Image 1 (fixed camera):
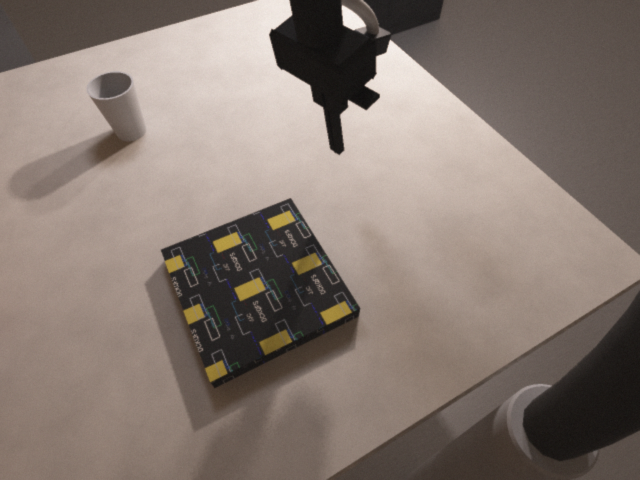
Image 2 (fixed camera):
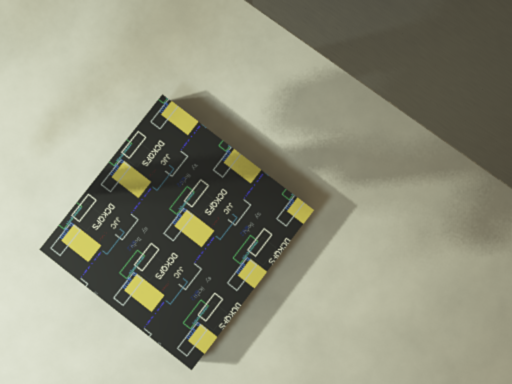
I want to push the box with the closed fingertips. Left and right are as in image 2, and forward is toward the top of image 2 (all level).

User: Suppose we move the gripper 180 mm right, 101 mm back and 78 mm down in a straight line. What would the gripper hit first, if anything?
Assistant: The box
